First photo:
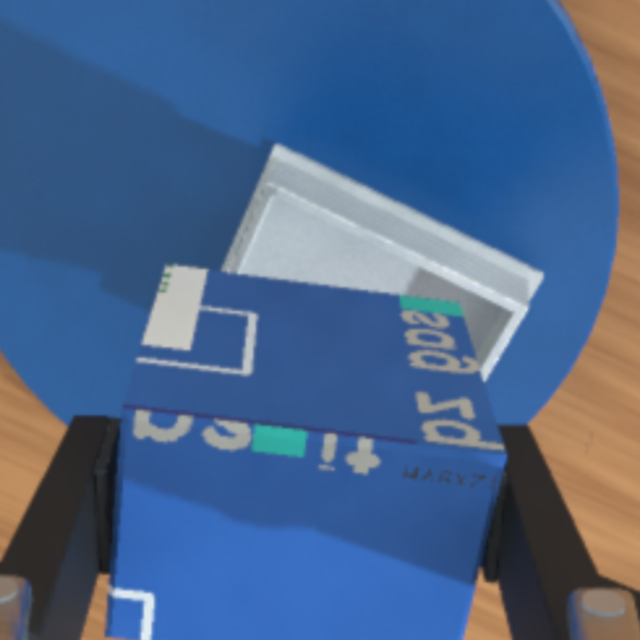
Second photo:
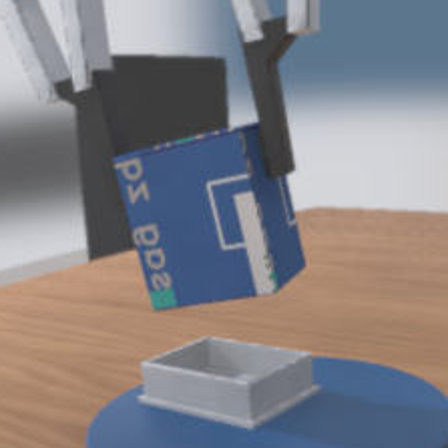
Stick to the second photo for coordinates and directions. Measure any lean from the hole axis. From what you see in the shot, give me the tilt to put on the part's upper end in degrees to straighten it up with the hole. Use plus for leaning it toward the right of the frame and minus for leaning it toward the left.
10°
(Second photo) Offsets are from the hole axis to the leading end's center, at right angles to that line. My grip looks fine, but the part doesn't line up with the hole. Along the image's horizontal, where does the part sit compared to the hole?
To the right of it.
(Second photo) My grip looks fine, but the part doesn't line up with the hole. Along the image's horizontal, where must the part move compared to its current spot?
To the left of it.
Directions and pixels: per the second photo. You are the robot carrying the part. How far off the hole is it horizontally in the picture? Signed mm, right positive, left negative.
+4.2 mm
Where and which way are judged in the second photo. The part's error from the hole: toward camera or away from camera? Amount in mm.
Toward camera, 5.0 mm.
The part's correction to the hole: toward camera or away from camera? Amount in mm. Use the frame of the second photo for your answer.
Away from camera, 5.0 mm.
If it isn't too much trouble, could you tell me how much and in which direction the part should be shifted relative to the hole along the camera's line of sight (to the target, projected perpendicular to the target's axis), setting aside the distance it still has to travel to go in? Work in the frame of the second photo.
5.0 mm away from the camera
